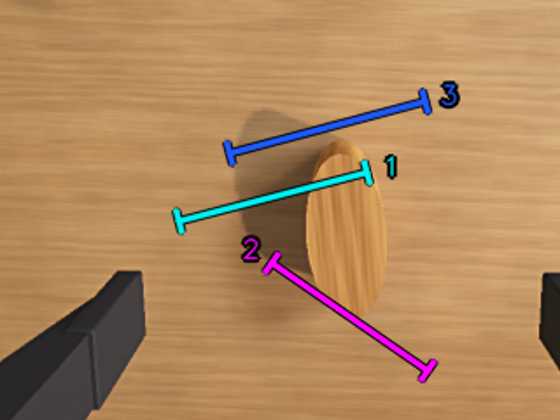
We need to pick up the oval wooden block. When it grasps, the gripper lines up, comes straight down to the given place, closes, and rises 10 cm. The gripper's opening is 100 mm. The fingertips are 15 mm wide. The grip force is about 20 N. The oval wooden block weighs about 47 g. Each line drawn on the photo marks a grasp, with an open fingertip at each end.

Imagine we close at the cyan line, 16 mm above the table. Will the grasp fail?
Yes
